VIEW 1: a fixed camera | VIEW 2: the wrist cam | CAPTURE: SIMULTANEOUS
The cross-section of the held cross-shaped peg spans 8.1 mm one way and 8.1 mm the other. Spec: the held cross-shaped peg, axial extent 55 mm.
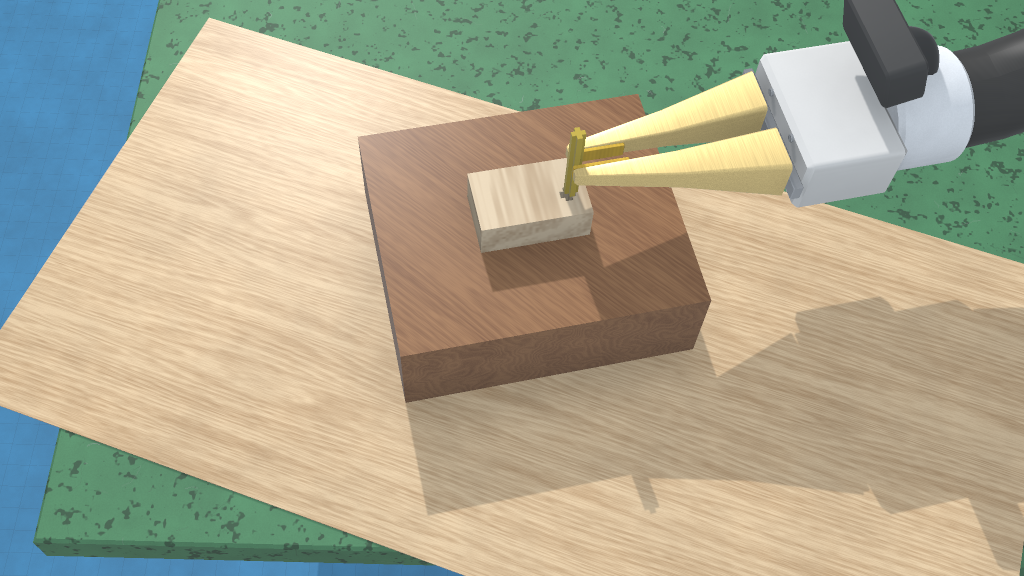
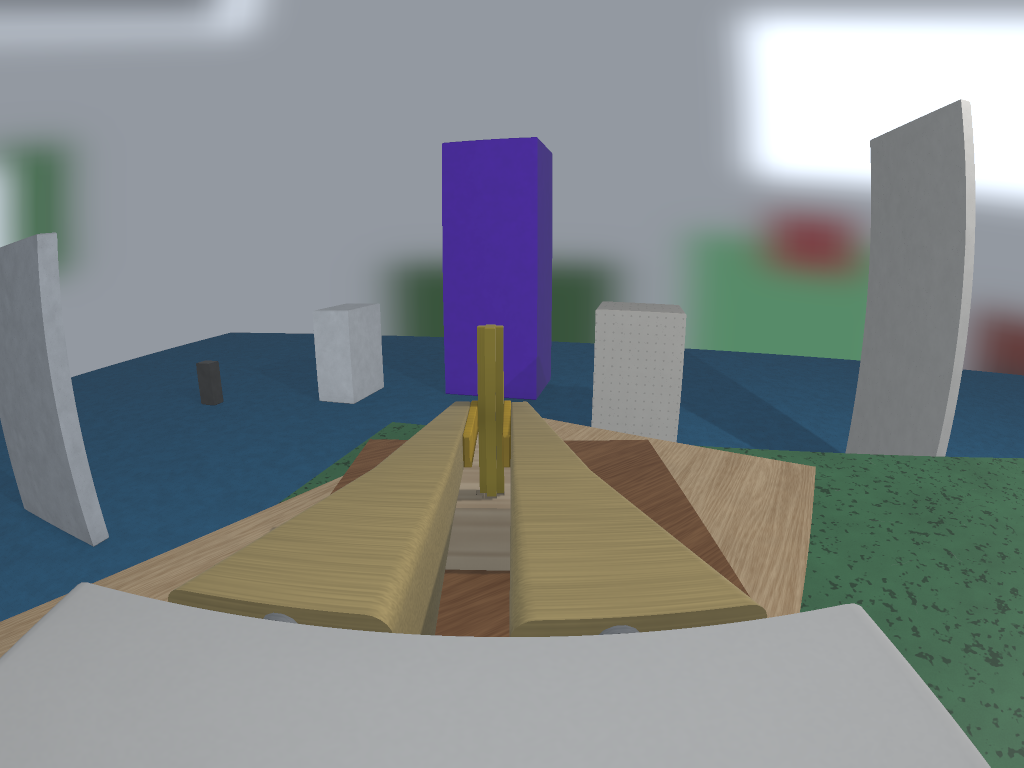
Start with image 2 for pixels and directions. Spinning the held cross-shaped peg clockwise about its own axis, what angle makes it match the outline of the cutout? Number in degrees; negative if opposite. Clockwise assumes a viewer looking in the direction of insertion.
+0.2

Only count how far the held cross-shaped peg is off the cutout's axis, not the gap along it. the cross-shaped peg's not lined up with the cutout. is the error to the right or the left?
to the right

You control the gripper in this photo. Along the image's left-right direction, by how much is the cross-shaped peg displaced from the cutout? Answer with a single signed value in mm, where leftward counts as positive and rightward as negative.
-0.8 mm

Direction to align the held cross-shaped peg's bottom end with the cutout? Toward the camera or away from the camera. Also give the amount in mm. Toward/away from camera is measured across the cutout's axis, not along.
Away, 1.8 mm

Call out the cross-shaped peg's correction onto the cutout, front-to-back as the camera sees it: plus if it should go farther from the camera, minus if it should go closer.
+1.8 mm
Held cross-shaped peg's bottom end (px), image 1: x=570, y=191
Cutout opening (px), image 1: x=567, y=193
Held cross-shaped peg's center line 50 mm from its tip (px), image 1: x=577, y=138
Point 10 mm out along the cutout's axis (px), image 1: x=569, y=183
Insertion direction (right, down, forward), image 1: [-0.04, 0.50, 0.86]
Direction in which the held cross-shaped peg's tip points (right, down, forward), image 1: [-0.04, 0.50, 0.86]
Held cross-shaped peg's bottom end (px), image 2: x=492, y=491
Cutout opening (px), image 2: x=489, y=492
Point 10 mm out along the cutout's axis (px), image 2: x=489, y=465
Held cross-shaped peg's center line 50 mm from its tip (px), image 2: x=490, y=343
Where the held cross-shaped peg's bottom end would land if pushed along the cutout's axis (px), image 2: x=492, y=494
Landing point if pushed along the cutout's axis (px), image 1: x=570, y=192

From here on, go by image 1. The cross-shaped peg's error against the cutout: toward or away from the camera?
Away

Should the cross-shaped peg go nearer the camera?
Yes
